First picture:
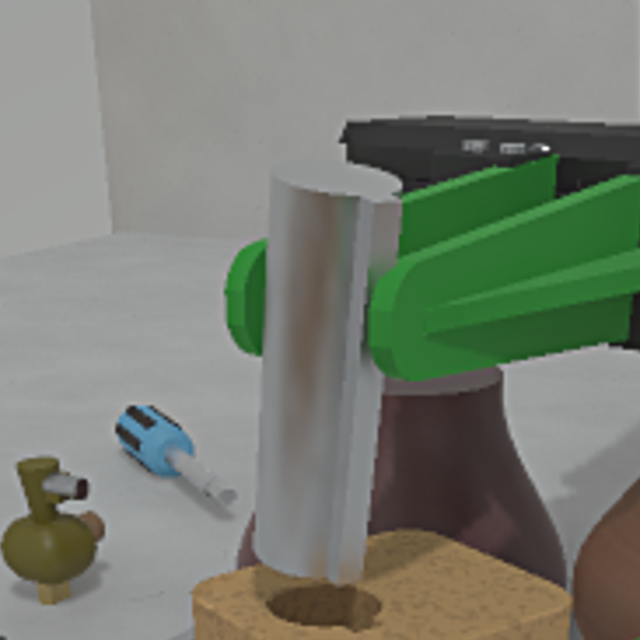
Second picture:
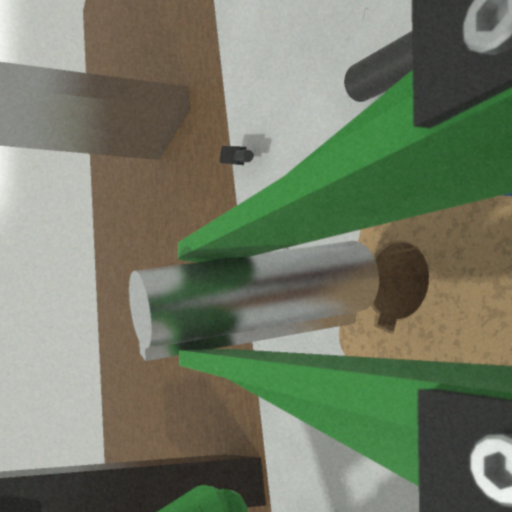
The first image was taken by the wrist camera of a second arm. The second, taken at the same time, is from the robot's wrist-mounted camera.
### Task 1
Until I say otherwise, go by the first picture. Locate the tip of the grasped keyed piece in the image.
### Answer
(308, 550)
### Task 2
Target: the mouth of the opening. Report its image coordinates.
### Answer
(325, 603)
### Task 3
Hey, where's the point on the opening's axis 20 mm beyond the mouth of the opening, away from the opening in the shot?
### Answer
(324, 483)
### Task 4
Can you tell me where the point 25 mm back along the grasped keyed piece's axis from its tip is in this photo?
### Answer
(320, 397)
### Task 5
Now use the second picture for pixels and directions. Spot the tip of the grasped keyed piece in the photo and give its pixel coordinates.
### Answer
(353, 276)
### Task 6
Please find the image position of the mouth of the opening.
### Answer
(395, 280)
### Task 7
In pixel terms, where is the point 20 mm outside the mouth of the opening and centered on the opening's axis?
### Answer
(324, 279)
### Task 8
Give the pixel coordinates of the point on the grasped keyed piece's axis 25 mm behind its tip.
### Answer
(260, 291)
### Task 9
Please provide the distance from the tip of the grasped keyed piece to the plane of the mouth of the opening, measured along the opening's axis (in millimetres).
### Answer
9.6 mm
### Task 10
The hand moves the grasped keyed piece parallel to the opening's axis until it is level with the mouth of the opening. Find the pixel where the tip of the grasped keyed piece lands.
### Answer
(386, 277)
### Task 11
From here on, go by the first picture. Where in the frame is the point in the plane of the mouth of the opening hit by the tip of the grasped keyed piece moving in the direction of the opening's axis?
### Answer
(309, 606)
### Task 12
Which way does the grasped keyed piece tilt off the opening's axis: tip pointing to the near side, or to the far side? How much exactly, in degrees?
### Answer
far side, 8.0°
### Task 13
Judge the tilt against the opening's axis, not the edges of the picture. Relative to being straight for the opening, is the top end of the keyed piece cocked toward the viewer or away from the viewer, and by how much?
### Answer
Toward the viewer, 8.0°
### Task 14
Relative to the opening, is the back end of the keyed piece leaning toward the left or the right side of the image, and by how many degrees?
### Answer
Toward the right side, 5.1 degrees
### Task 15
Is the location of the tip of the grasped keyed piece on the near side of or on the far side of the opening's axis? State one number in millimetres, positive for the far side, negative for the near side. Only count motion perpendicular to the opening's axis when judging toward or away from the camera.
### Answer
-1.6
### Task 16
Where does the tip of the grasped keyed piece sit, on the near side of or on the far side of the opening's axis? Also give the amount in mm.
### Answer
near side, 1.6 mm
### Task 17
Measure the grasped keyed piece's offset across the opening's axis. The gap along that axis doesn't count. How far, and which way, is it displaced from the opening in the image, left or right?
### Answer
2.7 mm left
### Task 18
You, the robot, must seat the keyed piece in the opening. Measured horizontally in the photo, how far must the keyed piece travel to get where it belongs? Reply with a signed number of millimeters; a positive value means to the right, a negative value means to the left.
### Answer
+2.7 mm
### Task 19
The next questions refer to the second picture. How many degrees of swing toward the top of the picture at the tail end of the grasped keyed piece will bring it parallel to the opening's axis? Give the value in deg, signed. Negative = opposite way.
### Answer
9.2
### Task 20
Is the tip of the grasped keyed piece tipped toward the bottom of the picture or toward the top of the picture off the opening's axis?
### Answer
up
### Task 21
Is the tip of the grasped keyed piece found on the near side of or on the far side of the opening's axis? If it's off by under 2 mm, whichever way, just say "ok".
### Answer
far side
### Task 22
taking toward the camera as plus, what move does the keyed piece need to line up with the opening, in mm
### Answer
+3.0 mm
